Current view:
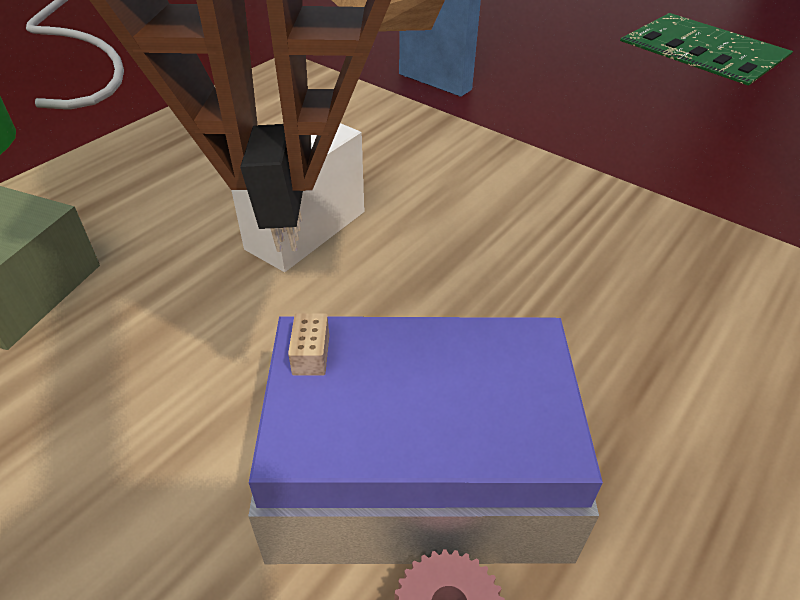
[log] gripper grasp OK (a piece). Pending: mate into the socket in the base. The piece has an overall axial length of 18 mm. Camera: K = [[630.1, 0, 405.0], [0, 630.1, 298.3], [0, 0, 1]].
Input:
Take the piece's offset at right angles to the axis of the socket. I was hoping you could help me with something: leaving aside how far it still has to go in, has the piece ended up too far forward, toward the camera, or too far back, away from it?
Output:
forward
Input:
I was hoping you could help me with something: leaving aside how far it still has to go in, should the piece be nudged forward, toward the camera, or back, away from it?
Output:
back
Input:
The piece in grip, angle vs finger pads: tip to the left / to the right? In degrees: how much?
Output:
right, 5°
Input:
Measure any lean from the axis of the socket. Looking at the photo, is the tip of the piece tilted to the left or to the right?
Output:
To the right.
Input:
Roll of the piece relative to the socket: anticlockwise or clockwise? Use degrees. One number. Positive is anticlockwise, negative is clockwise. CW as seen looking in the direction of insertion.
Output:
0
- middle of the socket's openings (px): (308, 333)
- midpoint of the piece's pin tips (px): (289, 234)
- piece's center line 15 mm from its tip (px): (270, 161)
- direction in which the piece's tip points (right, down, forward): [0.07, 0.69, 0.72]
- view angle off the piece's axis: 51°
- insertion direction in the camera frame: [-0.02, 0.71, 0.70]
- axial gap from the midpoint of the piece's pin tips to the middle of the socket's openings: 36 mm
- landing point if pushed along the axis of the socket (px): (308, 367)
